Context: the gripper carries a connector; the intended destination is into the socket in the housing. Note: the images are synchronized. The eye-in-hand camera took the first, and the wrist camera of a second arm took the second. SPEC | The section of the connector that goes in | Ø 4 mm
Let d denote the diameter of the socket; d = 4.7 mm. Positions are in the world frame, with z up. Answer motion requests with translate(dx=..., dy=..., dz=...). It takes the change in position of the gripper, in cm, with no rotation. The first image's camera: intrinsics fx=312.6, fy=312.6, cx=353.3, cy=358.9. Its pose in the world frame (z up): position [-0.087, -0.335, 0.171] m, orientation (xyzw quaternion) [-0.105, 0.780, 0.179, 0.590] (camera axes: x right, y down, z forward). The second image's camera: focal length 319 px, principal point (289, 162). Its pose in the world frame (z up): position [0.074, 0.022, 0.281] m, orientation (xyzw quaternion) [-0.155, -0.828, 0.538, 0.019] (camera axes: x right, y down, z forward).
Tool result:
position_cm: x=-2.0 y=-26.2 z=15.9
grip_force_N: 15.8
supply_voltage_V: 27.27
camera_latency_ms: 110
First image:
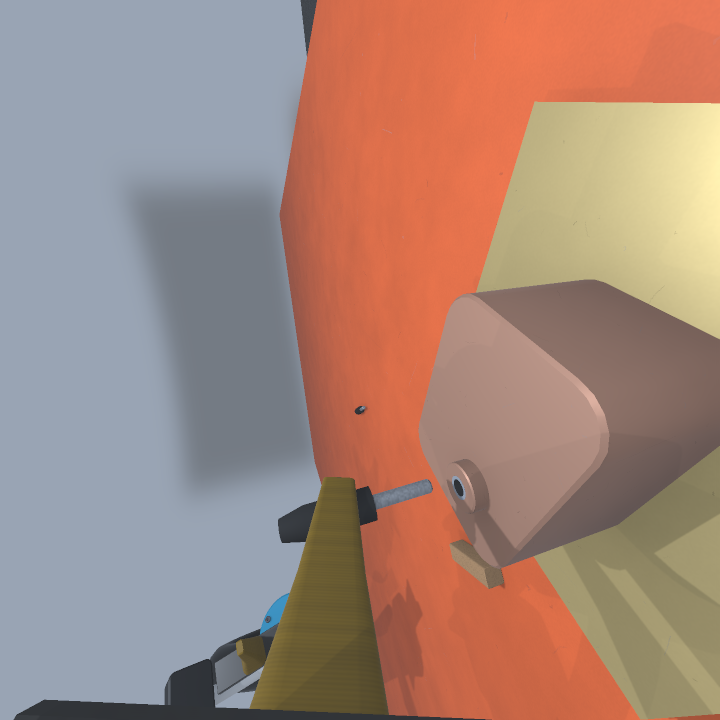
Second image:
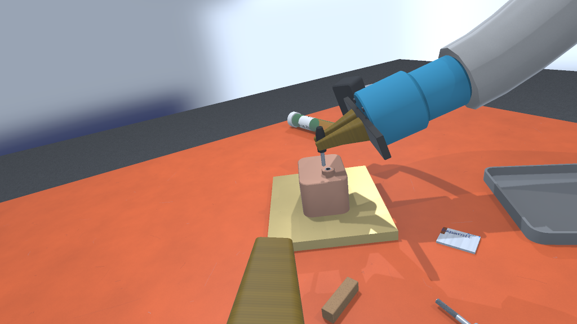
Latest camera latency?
110 ms
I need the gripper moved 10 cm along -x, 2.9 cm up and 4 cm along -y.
translate(dx=-10.0, dy=-4.0, dz=2.9)
